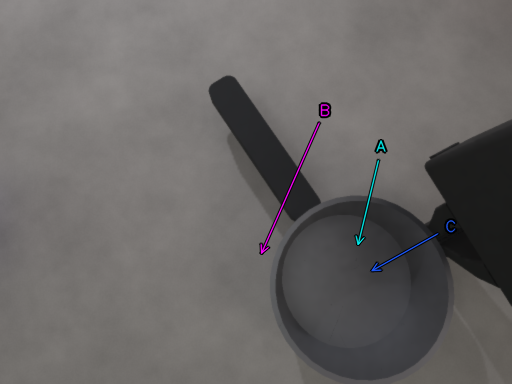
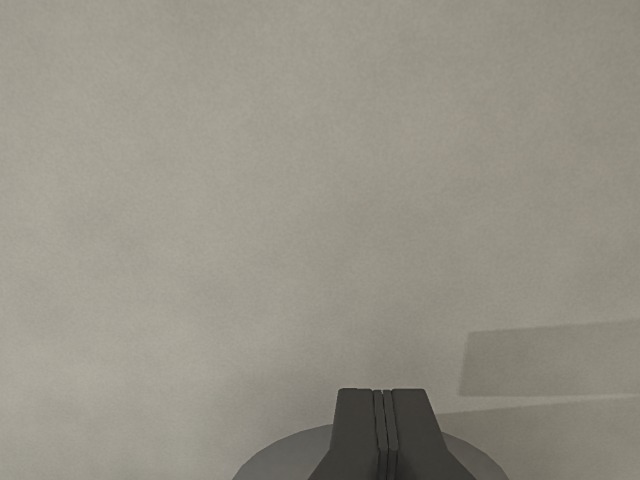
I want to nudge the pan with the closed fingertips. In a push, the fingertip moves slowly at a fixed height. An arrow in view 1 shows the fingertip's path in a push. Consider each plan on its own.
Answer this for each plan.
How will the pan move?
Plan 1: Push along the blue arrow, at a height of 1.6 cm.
It slides, and turns clockwise by about 10° (seen from above).
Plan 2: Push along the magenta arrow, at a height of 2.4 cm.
It slides, and turns counterclockwise by about 50° (seen from above).
